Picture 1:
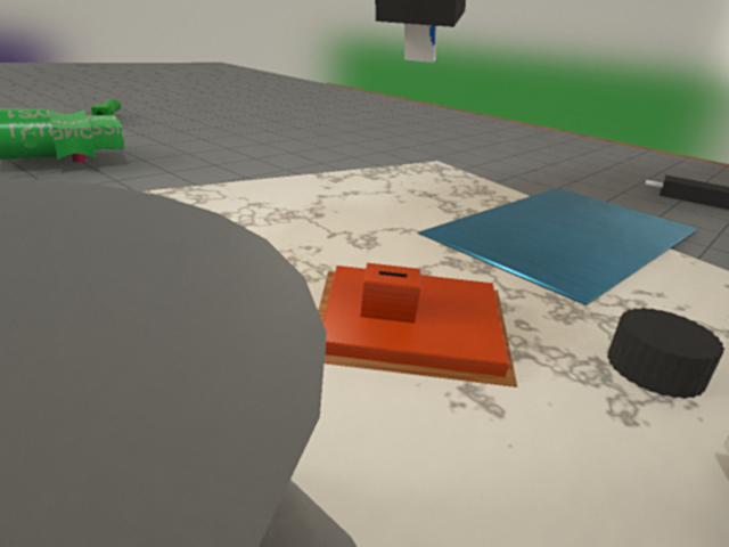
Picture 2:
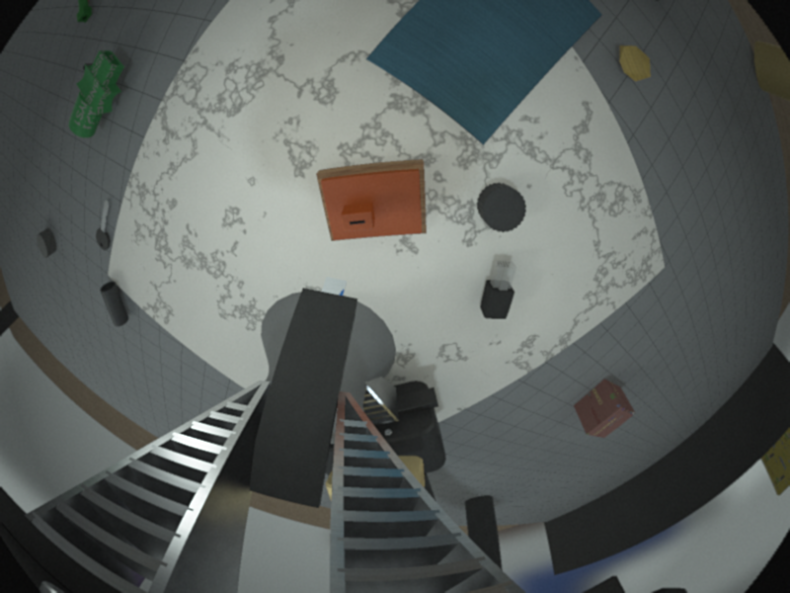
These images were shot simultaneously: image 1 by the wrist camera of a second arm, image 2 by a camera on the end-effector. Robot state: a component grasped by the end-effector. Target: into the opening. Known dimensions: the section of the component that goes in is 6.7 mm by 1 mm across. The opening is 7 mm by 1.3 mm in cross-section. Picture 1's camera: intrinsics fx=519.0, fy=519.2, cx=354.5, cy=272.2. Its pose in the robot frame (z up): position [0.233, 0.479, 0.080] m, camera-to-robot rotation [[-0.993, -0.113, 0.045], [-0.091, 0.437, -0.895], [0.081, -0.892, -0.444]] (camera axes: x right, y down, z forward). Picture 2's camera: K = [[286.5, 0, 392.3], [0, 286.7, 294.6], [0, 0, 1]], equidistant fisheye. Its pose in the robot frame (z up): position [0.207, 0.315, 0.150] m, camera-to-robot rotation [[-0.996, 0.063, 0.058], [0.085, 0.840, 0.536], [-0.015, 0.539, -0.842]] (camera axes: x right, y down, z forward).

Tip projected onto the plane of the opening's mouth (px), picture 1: (393, 259)
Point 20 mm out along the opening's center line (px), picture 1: (402, 207)
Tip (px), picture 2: (336, 279)
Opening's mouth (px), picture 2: (357, 222)
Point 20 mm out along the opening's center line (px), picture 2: (352, 244)
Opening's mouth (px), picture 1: (393, 274)

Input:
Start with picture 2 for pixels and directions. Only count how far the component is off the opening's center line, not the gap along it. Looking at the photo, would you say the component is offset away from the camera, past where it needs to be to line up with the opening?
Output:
No

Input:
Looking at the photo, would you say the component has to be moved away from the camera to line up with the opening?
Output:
Yes

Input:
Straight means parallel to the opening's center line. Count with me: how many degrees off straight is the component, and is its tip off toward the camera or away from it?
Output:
11 degrees, toward the camera.

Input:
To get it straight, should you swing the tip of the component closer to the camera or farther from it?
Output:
farther
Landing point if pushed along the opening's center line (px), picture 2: (354, 209)
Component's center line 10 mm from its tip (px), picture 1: (420, 10)

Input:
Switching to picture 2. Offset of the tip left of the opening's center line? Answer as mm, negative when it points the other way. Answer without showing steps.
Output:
2.7

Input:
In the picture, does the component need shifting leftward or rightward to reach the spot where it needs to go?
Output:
It needs shifting rightward.
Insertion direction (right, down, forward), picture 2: [0.00, -0.66, 0.75]

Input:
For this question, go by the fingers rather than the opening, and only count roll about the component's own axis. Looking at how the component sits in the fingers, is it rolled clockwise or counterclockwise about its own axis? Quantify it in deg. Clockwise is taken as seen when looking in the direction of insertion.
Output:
Counterclockwise, 1 degree
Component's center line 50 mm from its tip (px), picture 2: (295, 442)

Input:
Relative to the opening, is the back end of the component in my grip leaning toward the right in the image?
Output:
No

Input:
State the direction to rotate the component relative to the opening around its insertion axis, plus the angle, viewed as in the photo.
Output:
counterclockwise, 16°

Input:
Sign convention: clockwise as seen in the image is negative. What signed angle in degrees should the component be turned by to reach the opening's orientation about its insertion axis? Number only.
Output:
16
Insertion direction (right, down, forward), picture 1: [-0.07, 0.81, 0.58]
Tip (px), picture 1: (419, 60)

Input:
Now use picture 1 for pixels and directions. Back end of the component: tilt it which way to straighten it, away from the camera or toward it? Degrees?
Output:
Away from the camera, 10°
